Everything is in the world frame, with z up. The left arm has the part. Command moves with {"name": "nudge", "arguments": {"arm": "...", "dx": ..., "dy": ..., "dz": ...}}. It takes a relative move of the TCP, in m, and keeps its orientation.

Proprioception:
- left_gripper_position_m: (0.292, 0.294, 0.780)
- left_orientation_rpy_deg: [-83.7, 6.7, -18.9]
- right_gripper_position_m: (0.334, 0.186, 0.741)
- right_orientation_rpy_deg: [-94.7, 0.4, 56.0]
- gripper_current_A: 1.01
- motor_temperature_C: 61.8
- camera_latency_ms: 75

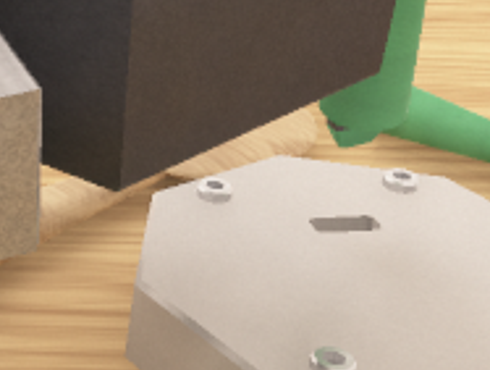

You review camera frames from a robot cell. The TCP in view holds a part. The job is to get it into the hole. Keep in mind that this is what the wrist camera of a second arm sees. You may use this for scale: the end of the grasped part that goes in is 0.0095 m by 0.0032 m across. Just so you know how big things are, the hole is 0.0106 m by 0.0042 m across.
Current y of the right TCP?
0.186
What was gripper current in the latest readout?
1.01 A
